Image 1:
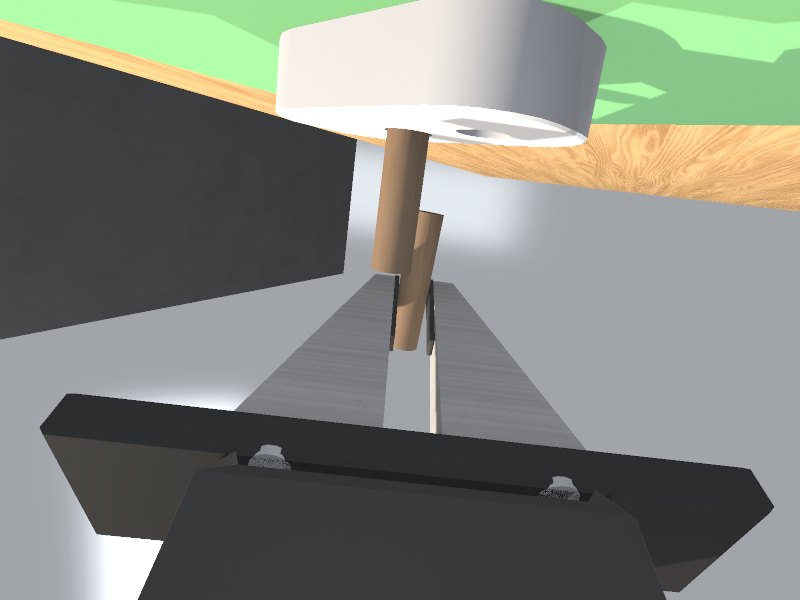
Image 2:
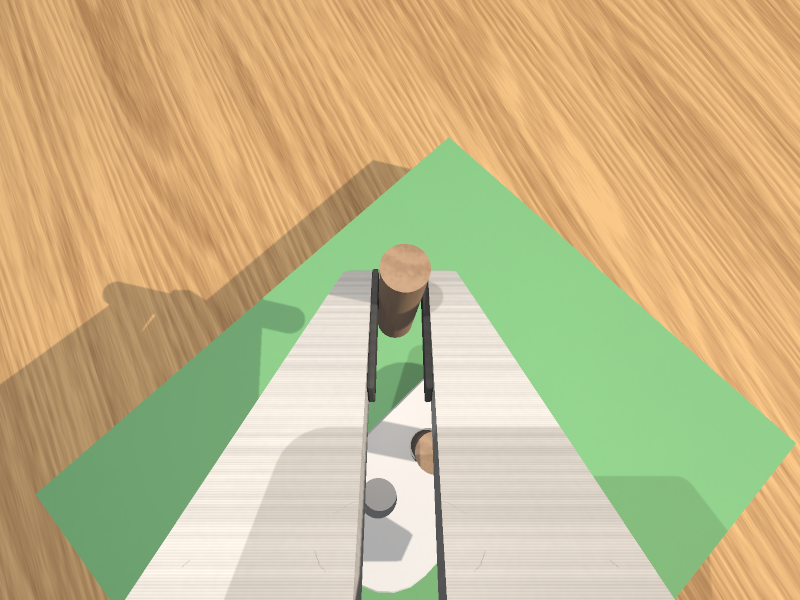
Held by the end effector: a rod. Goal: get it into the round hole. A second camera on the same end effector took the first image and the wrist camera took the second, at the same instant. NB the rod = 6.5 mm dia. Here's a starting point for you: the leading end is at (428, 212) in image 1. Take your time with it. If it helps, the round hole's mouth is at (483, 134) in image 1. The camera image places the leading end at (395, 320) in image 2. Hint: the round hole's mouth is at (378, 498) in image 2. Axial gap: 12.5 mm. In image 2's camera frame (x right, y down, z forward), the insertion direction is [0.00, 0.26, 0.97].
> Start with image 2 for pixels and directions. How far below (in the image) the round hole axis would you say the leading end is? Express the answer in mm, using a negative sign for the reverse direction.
-32.6

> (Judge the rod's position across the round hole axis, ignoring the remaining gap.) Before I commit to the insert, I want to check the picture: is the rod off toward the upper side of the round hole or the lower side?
It's off toward the upper side in the picture.

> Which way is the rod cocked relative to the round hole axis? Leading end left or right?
Left

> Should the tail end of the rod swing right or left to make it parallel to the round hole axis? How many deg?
Left, 3.1 degrees

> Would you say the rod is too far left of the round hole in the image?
No

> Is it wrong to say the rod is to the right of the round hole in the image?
No

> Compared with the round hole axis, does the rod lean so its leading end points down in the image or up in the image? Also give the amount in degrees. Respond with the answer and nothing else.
Down, 0.4 degrees
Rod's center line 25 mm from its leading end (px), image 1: (406, 325)
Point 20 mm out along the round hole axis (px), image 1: (459, 280)
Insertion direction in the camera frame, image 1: [0.13, -0.96, -0.23]
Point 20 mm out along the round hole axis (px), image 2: (372, 517)
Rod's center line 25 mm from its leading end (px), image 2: (403, 279)
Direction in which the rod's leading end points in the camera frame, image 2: [-0.05, 0.27, 0.96]
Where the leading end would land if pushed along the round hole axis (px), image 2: (395, 333)
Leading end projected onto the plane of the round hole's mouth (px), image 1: (437, 149)

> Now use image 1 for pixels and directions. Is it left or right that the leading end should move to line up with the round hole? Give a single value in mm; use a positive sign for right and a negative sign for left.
6.9

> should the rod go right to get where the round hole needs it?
yes

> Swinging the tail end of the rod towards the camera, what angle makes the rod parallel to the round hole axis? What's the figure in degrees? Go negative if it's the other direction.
0.0
